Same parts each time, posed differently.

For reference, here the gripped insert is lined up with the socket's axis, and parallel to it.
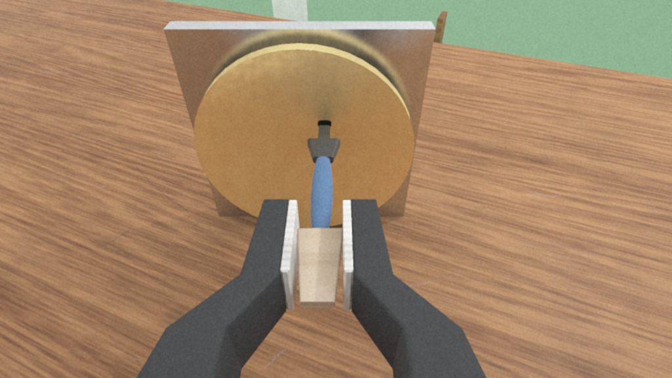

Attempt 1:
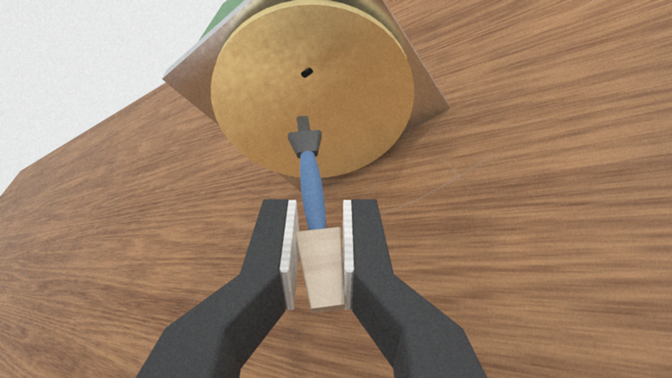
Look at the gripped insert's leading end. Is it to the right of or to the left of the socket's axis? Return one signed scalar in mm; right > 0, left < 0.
-2

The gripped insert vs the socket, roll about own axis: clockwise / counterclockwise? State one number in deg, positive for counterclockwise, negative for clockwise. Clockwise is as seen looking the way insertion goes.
-36

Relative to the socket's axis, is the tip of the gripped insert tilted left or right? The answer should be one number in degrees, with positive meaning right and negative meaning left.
-5
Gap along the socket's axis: 27 mm
